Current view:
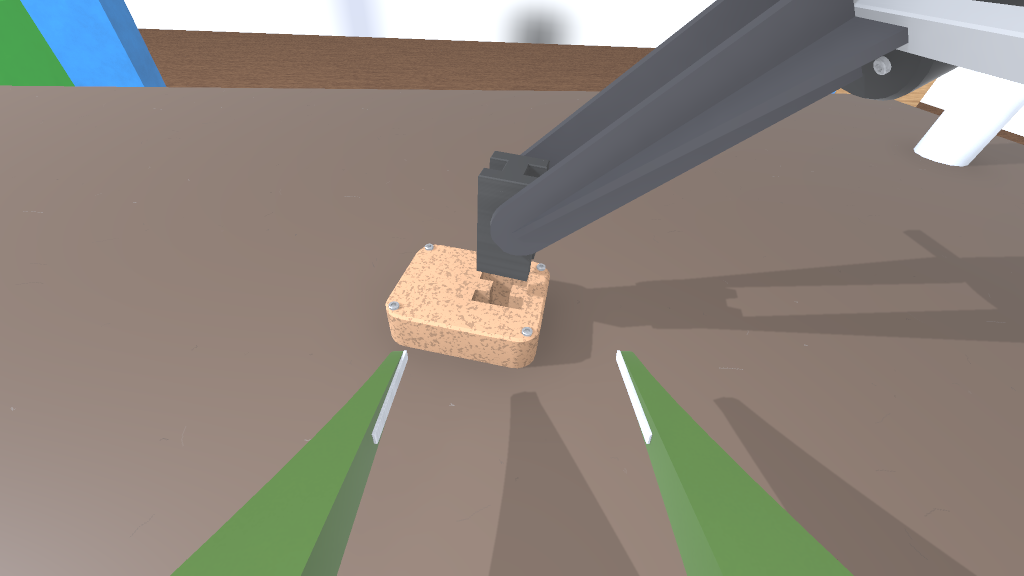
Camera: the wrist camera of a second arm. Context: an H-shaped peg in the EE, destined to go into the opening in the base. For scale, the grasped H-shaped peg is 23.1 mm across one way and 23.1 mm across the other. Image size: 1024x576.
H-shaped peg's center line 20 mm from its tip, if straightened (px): (510, 224)
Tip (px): (507, 261)
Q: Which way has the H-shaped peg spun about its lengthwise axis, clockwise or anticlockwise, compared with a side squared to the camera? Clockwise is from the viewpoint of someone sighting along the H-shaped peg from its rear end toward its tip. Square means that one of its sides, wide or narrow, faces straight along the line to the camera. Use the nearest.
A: Clockwise
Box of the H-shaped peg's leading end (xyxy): [479, 242, 534, 281]
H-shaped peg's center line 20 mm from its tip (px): (510, 225)
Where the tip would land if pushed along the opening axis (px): (505, 286)
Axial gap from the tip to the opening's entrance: 16.3 mm
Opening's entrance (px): (501, 288)
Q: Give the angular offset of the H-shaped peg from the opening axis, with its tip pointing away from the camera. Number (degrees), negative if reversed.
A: 1
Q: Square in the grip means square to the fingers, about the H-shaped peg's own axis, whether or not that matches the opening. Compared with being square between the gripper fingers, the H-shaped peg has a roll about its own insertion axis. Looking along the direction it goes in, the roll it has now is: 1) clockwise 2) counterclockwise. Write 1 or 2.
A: 1
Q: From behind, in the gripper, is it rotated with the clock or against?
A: with
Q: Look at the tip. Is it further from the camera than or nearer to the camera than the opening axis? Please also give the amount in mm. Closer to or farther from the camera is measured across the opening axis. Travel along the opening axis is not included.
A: 1.3 mm further
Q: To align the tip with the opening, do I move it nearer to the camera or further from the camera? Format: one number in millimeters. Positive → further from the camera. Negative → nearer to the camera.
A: -1.3
